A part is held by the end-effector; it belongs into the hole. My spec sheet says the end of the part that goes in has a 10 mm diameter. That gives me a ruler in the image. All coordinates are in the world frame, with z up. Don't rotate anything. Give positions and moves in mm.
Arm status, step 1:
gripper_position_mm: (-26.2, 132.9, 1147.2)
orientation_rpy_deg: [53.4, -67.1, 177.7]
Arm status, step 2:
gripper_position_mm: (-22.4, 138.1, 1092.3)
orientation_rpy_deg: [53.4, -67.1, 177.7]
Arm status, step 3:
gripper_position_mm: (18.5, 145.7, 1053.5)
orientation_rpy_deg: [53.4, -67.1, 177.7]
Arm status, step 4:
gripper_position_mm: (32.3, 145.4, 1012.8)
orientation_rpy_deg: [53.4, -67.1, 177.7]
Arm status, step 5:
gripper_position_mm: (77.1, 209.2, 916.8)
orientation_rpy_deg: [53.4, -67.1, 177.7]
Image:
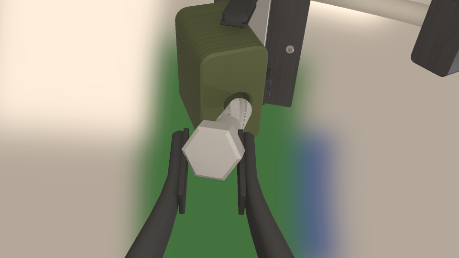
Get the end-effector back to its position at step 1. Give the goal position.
(-26.2, 132.9, 1147.2)
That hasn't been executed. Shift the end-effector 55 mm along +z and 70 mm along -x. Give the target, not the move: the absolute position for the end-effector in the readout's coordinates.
(7.1, 209.2, 971.8)
